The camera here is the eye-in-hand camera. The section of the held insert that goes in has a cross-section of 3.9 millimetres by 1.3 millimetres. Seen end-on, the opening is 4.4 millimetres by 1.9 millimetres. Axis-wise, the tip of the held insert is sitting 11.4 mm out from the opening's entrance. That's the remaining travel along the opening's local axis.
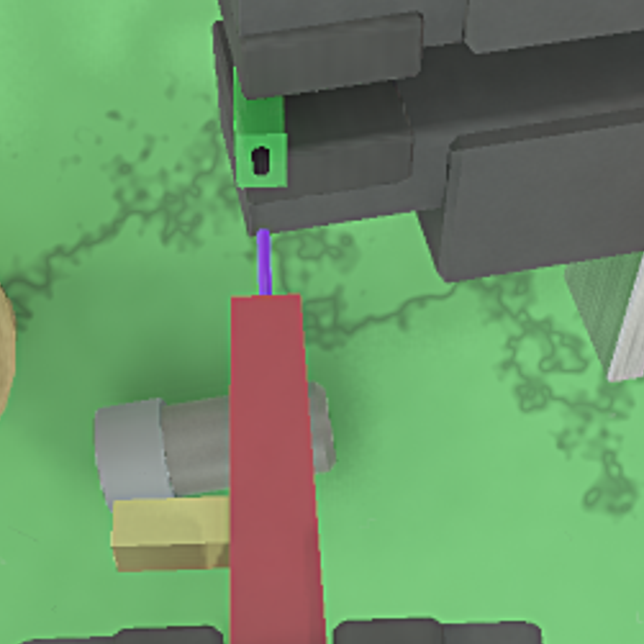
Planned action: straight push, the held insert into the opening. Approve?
Yes. It's lined up and straight, so guide it straight in.
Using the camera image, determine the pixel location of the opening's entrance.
(260, 161)
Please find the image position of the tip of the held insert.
(263, 241)
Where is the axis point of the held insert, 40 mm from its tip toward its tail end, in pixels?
(276, 597)
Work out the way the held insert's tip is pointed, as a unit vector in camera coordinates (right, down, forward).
[-0.03, -0.79, 0.61]
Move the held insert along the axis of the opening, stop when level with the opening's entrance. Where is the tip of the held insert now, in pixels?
(260, 161)
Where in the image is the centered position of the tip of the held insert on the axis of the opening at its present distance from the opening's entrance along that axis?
(263, 241)
